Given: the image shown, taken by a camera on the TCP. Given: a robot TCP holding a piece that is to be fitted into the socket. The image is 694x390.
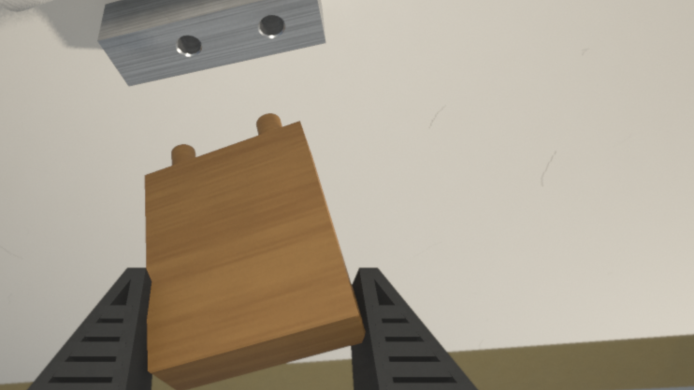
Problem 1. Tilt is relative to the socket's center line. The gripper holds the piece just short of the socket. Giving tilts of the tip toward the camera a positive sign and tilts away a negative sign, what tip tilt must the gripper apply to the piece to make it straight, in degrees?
+9°

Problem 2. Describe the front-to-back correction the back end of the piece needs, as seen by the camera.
Leaning away from the camera

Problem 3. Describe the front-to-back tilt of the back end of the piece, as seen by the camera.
Leaning toward the camera

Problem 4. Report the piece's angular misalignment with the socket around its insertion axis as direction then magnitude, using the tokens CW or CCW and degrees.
CCW 2

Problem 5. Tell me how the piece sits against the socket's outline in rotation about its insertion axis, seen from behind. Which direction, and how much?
Counterclockwise, 2 degrees

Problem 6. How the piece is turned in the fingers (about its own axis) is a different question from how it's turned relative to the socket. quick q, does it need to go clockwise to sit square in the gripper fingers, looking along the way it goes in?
yes

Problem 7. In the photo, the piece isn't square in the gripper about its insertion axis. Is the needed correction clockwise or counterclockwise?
Clockwise

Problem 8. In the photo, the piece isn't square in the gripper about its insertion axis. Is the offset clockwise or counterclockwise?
Counterclockwise

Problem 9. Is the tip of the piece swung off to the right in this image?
No.

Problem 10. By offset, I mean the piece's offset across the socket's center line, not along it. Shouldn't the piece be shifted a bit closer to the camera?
Yes
